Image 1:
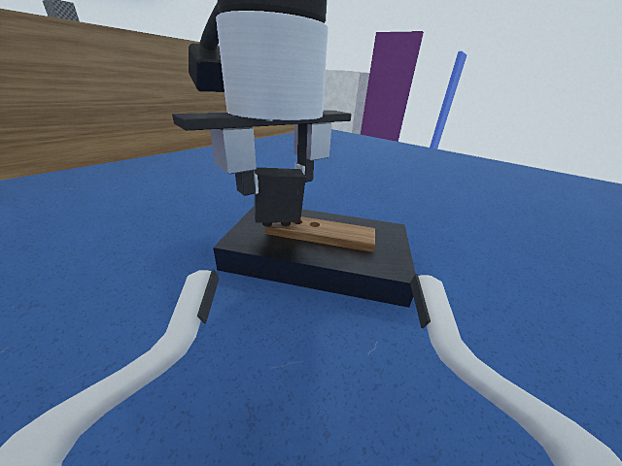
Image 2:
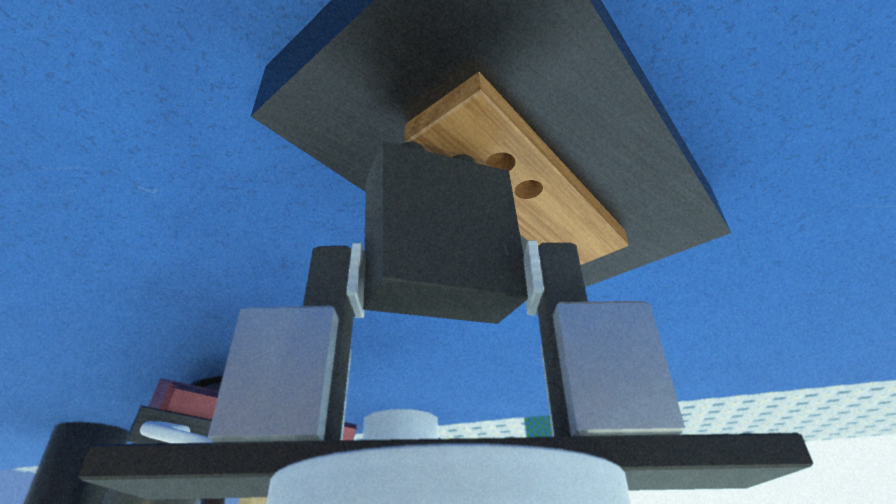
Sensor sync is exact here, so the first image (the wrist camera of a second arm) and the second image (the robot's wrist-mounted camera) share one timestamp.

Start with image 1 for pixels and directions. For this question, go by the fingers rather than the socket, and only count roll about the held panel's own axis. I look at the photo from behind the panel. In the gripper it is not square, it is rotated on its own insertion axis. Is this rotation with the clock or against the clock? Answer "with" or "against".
with
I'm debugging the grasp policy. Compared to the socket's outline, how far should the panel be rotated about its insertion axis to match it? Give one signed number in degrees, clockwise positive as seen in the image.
27°
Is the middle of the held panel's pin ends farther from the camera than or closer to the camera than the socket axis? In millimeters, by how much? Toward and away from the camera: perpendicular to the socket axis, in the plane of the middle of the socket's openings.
6 mm closer
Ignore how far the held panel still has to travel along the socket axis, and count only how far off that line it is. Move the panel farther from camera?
Yes
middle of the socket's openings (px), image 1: [306, 223]
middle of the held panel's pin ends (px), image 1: [276, 224]
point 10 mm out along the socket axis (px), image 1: [306, 213]
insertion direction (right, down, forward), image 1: [-0.07, 0.85, 0.52]
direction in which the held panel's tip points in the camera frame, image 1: [-0.14, 0.84, 0.53]
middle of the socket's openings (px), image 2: [514, 177]
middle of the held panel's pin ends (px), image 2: [436, 156]
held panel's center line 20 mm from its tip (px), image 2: [440, 210]
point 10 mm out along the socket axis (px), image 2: [518, 201]
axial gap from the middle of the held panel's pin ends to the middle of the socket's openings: 1 mm
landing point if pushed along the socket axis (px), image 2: [436, 154]
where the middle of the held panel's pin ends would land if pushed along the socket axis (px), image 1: [276, 225]
